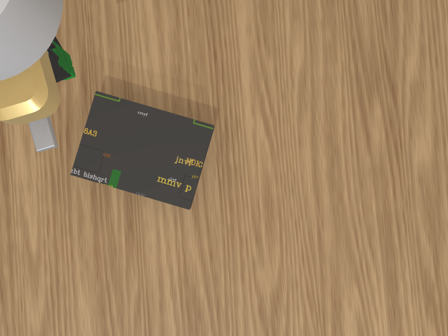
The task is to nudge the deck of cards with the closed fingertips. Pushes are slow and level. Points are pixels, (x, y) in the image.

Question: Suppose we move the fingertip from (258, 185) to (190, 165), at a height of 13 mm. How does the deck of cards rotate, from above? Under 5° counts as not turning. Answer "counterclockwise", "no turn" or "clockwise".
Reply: no turn
